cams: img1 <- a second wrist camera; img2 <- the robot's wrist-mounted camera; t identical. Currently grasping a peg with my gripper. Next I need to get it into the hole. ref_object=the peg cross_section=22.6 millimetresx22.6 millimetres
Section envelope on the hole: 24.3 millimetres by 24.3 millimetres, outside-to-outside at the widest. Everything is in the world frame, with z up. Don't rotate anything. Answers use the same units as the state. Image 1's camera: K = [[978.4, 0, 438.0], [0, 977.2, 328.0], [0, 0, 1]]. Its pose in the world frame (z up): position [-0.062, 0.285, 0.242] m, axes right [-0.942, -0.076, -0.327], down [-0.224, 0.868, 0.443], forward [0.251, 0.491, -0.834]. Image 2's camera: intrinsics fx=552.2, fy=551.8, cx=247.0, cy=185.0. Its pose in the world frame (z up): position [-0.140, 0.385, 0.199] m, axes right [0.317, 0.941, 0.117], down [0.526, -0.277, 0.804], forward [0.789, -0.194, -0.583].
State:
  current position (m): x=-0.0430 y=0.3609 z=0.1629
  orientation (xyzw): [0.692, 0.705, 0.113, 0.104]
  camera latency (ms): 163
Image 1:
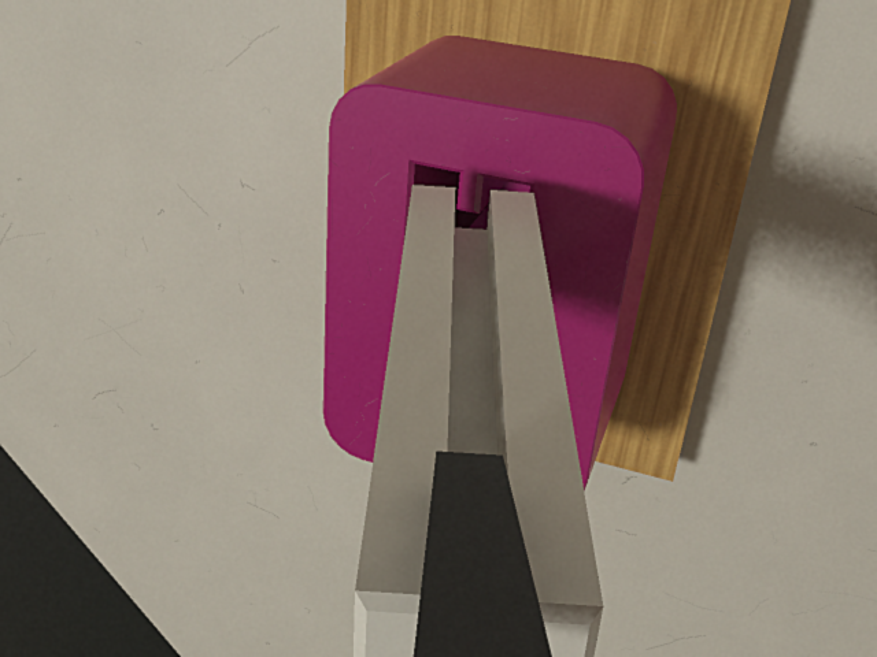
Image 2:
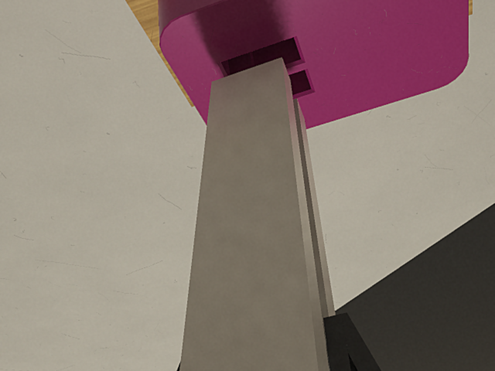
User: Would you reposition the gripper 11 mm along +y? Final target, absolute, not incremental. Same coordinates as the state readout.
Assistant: x=-0.0430 y=0.3719 z=0.1629

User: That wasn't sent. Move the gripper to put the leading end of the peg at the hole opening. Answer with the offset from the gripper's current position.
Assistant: x=0.0043 y=0.0035 z=-0.0120
